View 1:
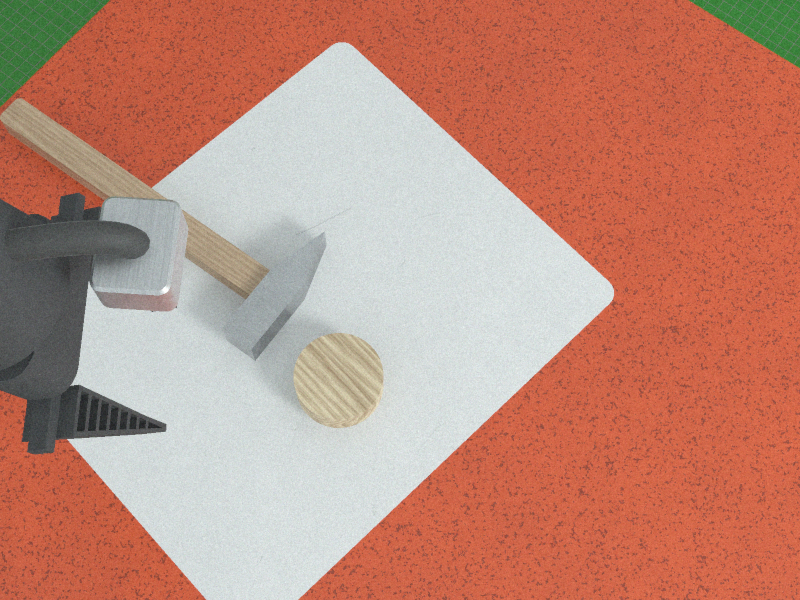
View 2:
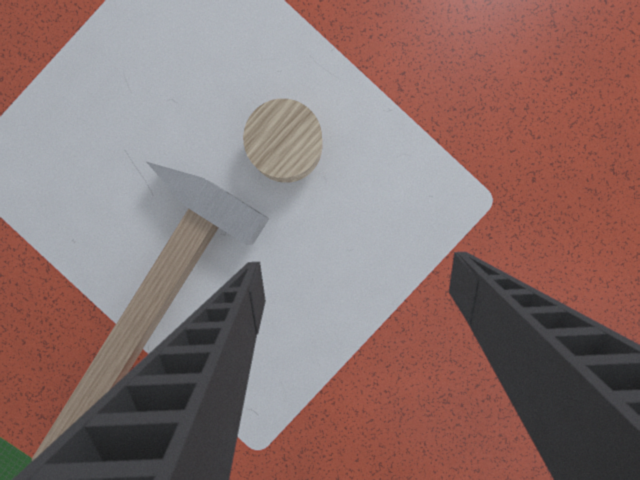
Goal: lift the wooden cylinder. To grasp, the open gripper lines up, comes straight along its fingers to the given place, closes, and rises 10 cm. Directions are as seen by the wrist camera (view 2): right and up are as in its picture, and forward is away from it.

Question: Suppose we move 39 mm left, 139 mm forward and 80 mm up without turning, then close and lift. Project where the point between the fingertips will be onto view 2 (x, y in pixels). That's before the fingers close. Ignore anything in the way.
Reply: (284, 151)

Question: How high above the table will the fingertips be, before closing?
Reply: 17 mm

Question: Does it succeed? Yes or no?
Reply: Yes

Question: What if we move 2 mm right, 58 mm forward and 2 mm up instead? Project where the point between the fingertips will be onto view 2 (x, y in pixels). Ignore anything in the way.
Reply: (348, 261)

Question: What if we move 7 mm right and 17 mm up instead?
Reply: (378, 228)

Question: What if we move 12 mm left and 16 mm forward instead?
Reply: (321, 272)

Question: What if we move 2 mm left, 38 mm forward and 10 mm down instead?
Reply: (342, 290)

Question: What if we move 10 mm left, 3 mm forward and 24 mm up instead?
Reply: (327, 207)

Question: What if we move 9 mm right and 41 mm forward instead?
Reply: (366, 267)

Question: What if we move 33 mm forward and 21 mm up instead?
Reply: (348, 221)
